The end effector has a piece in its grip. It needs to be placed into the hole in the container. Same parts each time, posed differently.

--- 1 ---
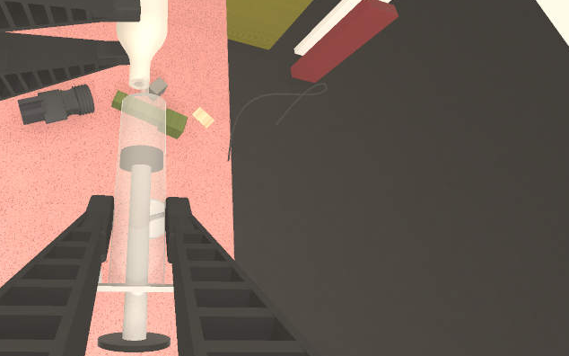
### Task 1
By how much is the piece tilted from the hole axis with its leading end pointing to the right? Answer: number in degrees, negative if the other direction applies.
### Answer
0
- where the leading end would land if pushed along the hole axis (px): (145, 78)
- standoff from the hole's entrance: 0.1 mm

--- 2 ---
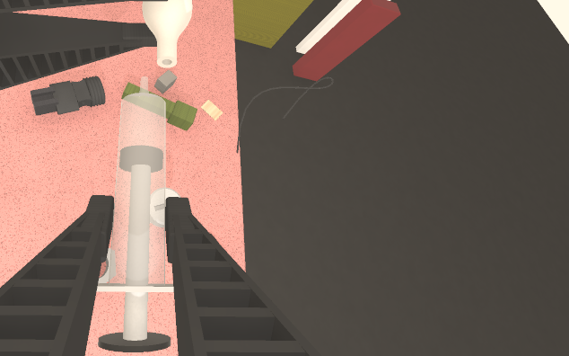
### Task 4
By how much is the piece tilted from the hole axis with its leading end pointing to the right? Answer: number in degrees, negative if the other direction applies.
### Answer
0
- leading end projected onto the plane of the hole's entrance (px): (145, 57)
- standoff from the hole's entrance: 11.8 mm

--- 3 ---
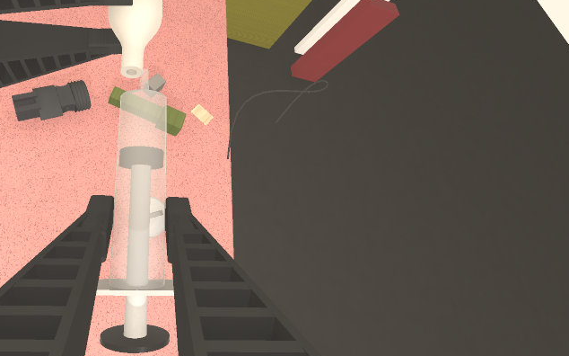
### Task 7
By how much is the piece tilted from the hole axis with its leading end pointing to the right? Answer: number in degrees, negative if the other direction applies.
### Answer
-1
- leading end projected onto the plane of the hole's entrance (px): (144, 68)
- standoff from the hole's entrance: 0.8 mm

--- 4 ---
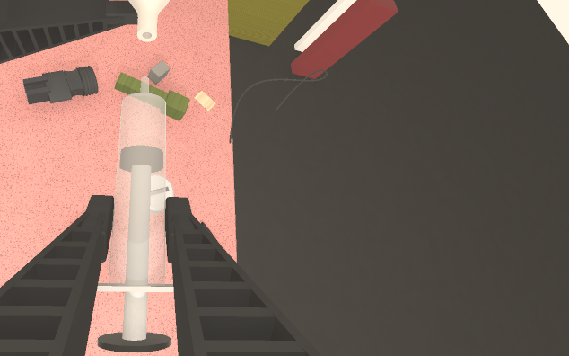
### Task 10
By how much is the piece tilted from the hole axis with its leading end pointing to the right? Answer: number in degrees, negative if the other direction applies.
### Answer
0
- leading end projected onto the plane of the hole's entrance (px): (146, 35)
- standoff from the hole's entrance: 24.7 mm

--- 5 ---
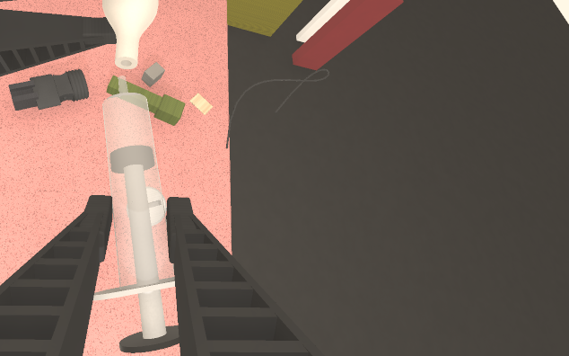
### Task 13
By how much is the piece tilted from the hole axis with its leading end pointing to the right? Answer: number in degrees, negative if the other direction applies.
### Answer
-10
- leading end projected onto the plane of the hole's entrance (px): (122, 72)
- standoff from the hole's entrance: 2.7 mm

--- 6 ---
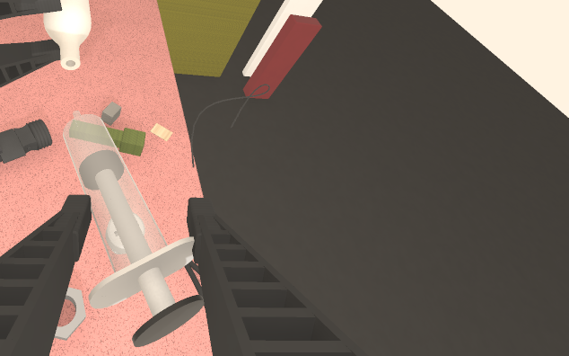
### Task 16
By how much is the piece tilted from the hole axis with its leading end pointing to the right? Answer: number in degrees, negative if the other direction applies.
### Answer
-13
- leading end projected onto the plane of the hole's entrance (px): (73, 74)
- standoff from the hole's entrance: 25.9 mm

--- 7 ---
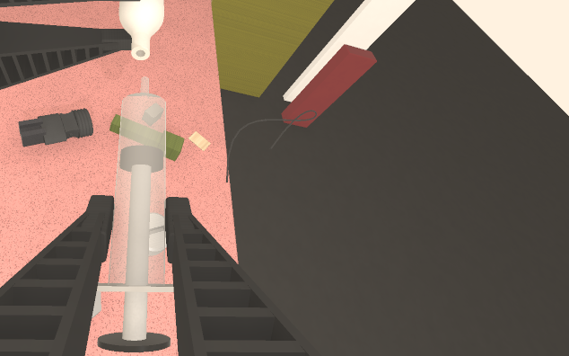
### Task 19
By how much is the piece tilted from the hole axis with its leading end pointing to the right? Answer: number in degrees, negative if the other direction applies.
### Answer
1
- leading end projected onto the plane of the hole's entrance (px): (145, 42)
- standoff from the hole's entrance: 24.3 mm
